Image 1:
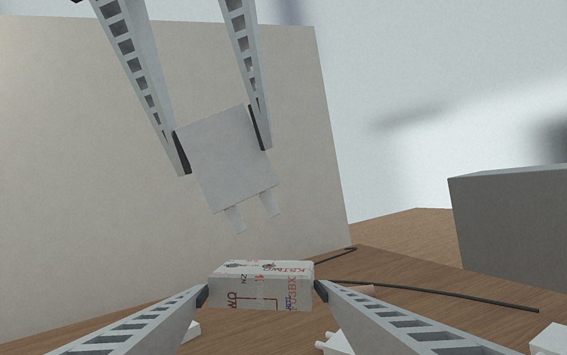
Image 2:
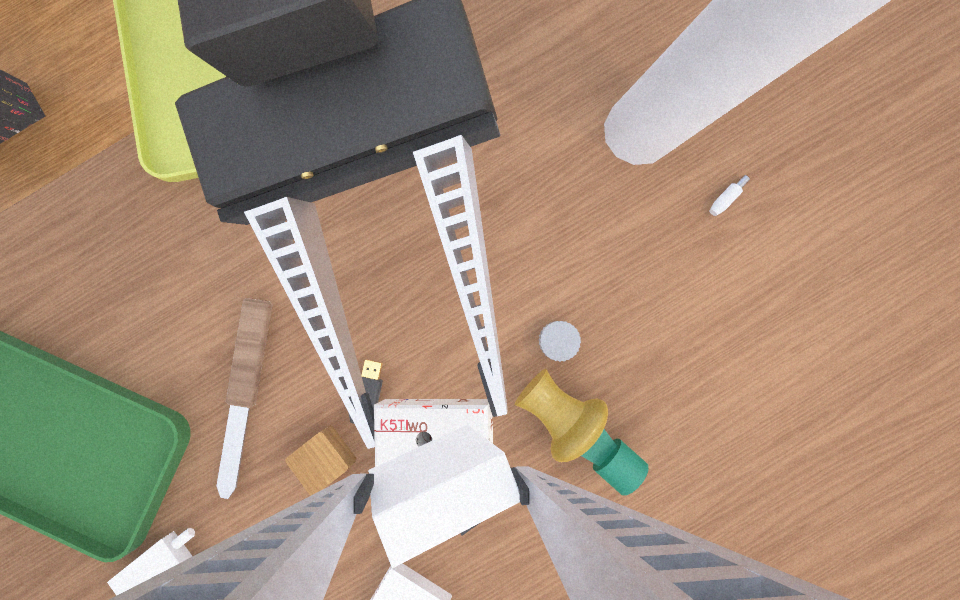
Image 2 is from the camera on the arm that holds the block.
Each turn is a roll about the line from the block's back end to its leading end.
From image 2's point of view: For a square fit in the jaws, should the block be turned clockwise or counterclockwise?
Clockwise
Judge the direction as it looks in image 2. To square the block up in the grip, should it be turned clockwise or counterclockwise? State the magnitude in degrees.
Clockwise, 21°
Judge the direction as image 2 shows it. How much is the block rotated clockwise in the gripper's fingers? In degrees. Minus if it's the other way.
-21
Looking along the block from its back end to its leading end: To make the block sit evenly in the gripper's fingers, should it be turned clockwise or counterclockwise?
Clockwise
